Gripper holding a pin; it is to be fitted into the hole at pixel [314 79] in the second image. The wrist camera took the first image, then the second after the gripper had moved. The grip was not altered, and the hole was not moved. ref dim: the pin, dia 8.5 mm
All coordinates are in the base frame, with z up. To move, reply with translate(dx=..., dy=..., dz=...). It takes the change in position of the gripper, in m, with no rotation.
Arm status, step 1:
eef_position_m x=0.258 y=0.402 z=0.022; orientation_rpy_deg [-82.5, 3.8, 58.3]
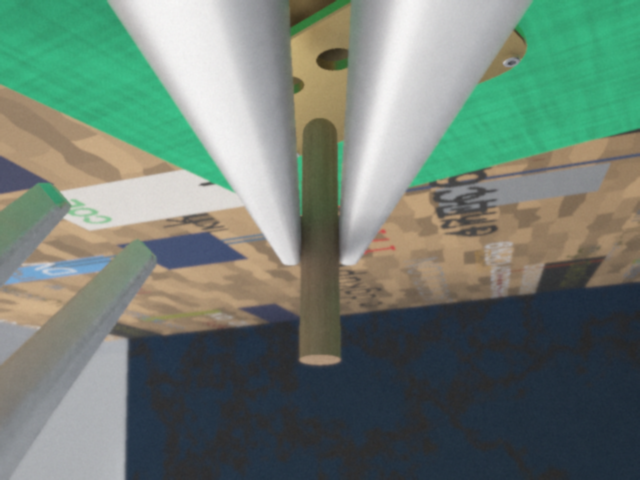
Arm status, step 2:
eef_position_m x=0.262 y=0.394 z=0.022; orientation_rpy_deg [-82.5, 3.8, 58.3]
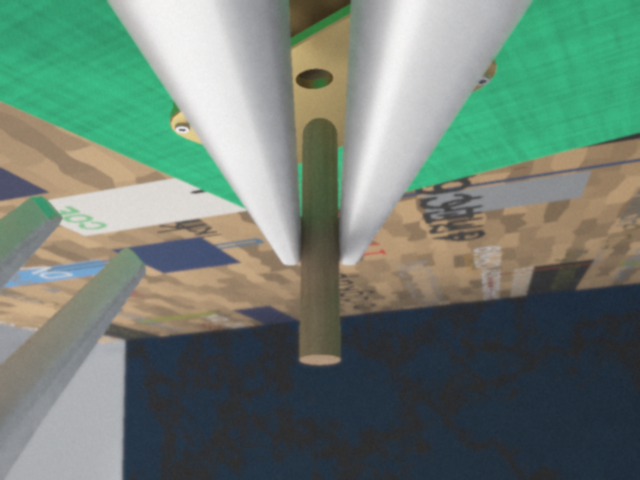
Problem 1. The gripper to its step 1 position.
translate(dx=-0.004, dy=0.008, dz=0.000)
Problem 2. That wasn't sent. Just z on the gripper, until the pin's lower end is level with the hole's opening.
translate(dx=0.000, dy=0.000, dz=-0.011)
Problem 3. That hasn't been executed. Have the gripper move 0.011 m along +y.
translate(dx=0.000, dy=0.011, dz=0.000)
